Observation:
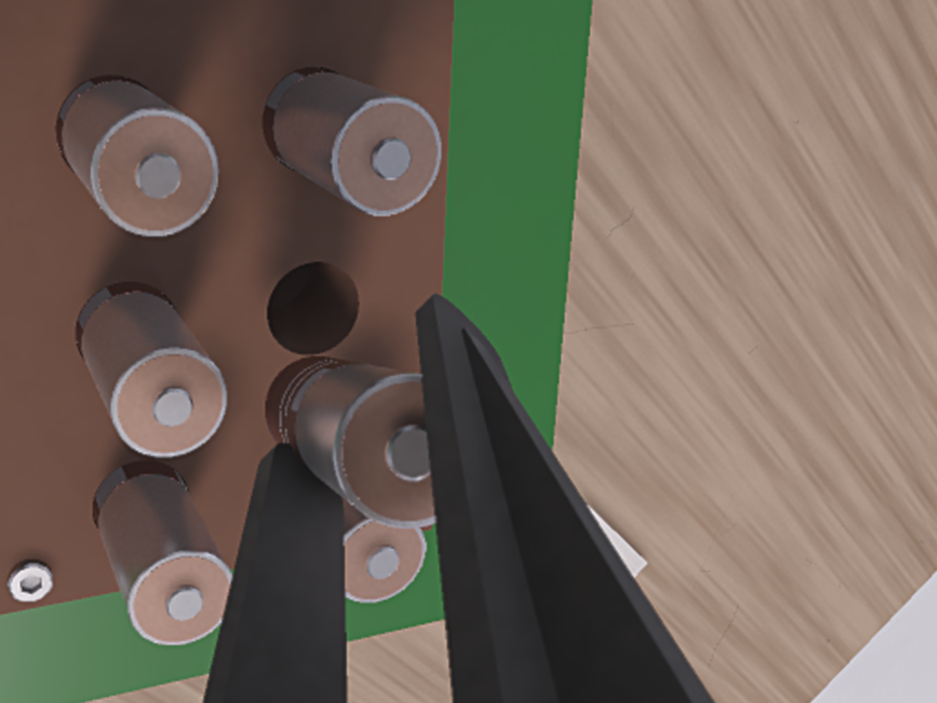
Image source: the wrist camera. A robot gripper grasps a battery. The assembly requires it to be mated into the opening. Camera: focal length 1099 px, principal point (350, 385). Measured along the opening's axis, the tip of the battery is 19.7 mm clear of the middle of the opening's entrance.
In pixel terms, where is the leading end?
(316, 408)

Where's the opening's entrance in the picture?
(313, 309)

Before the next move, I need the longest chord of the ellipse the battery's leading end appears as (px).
105

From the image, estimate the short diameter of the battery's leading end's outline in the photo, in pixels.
102

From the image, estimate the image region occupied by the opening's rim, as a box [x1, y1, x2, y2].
[267, 261, 358, 355]

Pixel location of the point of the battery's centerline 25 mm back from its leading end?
(354, 425)

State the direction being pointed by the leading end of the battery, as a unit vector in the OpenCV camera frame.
[-0.20, -0.06, 0.98]

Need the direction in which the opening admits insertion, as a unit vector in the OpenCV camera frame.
[-0.36, -0.37, 0.86]

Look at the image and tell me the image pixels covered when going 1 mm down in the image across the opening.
6.3

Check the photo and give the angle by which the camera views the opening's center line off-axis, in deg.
27

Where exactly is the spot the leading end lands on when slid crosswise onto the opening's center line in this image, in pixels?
(362, 354)

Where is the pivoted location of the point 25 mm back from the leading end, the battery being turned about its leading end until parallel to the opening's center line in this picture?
(389, 490)

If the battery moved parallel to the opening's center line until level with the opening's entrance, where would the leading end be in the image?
(272, 358)

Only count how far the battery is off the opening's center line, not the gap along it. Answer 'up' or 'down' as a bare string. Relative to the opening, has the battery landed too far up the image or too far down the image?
down

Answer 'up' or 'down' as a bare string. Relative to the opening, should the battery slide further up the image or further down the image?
up

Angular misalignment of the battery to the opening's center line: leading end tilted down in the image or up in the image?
Down

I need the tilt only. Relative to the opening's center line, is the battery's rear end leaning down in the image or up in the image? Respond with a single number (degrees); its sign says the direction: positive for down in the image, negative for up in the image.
-19

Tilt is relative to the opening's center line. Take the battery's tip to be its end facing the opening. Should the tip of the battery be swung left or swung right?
It should be swung left.

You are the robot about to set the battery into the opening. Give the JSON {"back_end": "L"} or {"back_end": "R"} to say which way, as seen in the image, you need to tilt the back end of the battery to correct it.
{"back_end": "R"}
